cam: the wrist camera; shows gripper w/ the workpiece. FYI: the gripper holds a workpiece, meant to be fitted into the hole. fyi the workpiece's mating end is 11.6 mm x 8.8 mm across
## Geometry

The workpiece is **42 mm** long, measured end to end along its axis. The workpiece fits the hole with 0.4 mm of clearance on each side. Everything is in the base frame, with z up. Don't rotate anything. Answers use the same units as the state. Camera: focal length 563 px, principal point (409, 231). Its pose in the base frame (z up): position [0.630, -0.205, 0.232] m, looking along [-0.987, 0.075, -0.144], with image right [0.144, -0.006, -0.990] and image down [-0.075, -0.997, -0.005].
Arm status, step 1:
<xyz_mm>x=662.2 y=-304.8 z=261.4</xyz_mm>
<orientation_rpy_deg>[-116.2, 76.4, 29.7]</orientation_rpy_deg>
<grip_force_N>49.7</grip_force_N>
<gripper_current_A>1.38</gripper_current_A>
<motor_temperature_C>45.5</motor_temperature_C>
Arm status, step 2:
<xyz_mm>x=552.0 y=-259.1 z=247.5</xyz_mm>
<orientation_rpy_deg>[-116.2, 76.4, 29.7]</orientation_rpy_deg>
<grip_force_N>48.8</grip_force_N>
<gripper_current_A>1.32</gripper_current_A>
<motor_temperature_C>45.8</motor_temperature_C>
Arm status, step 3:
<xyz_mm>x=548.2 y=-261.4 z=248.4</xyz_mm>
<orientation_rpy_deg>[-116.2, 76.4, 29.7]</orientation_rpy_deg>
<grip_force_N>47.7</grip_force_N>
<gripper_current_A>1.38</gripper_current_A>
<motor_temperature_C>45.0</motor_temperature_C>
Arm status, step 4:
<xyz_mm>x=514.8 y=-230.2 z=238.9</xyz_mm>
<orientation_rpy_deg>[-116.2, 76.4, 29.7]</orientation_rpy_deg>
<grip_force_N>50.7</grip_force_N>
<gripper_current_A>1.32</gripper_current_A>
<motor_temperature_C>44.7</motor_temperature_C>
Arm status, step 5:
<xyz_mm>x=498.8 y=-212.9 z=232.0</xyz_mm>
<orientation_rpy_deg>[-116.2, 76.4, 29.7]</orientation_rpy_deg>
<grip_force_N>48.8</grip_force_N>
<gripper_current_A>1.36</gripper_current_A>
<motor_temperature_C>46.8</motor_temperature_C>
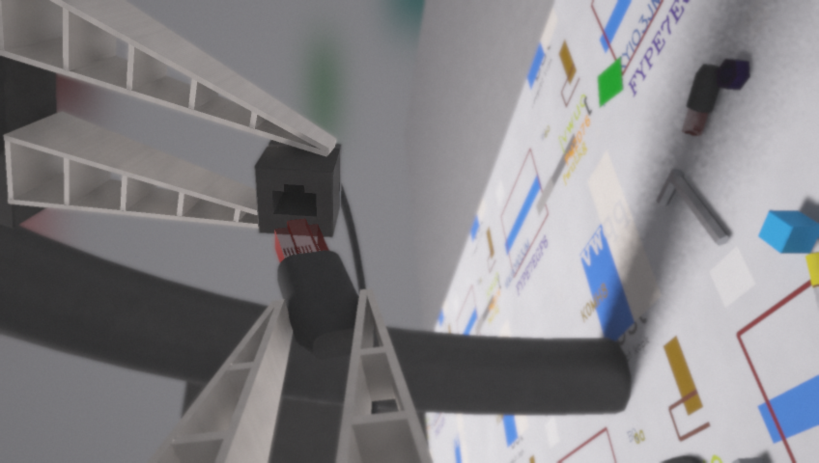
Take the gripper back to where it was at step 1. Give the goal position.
x=662.2 y=-304.8 z=261.4
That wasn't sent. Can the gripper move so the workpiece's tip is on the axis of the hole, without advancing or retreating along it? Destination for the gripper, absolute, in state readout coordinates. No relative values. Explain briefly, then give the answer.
Now at x=498.8 y=-212.9 z=232.0
Move by x=2.3 y=4.0 z=2.1
x: 498.8 + 2.3 = 501.1
y: -212.9 + 4.0 = -208.9
z: 232.0 + 2.1 = 234.1
Answer: x=501.1 y=-208.9 z=234.1
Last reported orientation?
[-116.2, 76.4, 29.7]
